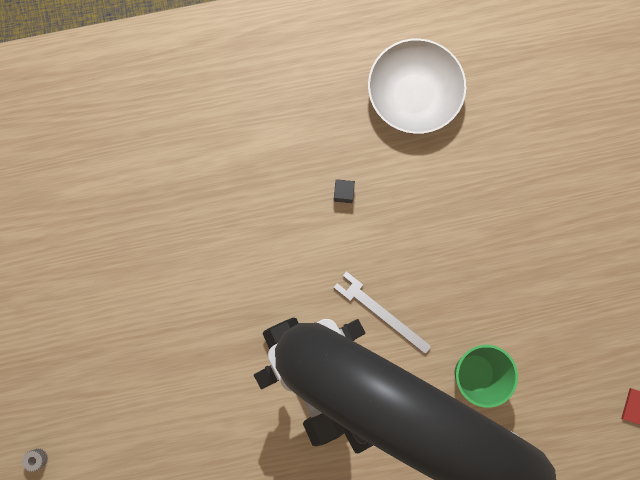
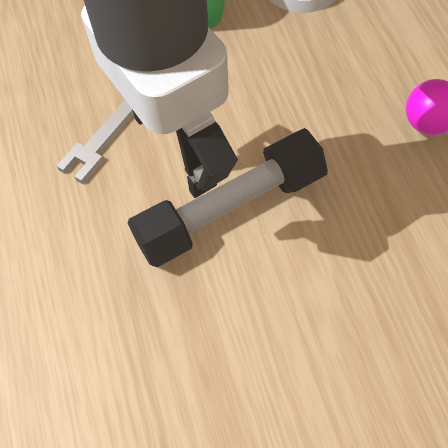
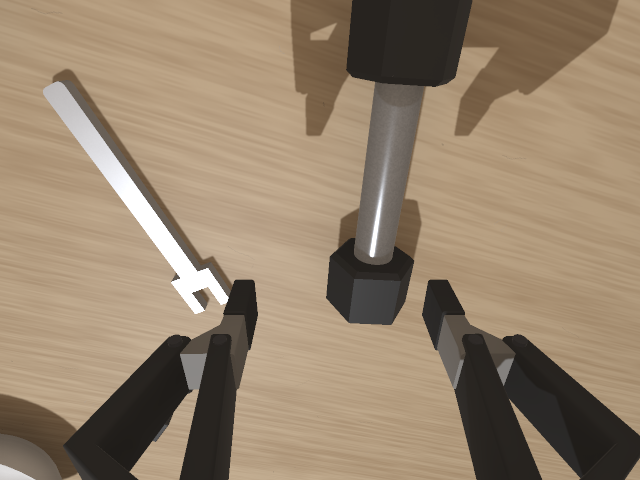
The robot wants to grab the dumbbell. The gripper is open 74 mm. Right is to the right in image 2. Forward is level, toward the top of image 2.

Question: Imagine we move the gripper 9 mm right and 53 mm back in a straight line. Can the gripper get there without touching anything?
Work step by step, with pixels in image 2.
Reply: Path of the gripper's tip: (174, 150) to (183, 210)
Height above the table: 90 mm to 90 mm
Nothing is in the way.
Answer: Yes.
